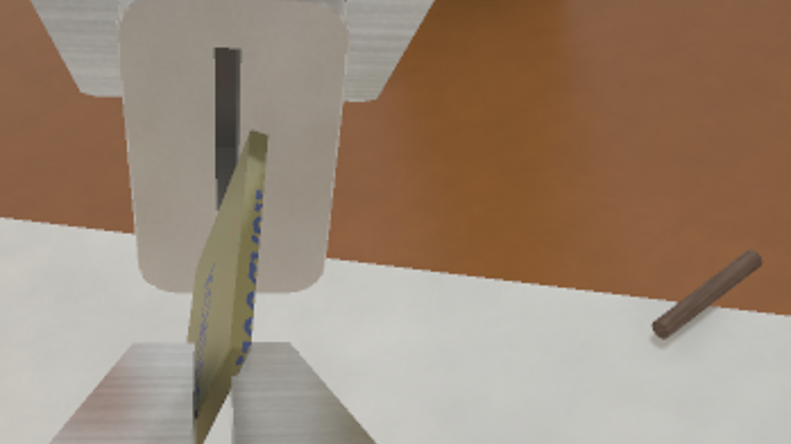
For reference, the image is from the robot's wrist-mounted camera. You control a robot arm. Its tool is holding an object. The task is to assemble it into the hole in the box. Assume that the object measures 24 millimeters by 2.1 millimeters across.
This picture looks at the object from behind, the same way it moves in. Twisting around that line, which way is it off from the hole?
Clockwise.
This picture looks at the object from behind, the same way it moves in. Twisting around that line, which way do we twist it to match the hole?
Counterclockwise.
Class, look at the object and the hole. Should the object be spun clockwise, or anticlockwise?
anticlockwise
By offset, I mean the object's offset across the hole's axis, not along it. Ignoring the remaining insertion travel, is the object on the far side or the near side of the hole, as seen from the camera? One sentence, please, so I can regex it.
It is on the far side.
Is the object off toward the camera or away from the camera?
away from the camera
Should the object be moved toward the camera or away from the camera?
toward the camera
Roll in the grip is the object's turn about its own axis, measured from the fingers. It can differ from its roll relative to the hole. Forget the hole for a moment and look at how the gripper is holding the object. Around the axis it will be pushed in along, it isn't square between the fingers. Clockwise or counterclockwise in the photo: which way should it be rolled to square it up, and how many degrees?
counterclockwise, 16 degrees
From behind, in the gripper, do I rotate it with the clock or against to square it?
against
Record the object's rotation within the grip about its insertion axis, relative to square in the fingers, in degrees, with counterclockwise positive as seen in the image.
-16°
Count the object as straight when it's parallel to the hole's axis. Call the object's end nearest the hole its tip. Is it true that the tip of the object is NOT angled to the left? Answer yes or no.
yes
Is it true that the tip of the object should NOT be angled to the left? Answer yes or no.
no
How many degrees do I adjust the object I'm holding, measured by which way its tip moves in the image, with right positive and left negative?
-6°
